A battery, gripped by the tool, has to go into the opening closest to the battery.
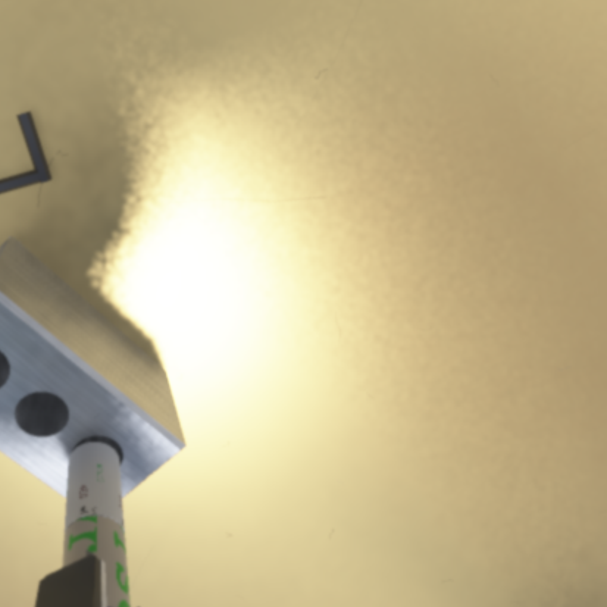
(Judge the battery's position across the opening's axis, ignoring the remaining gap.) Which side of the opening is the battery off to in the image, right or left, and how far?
Left, 1.0 mm
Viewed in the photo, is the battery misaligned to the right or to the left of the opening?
Left
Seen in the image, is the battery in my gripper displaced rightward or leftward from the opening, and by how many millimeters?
Leftward, 1.0 mm
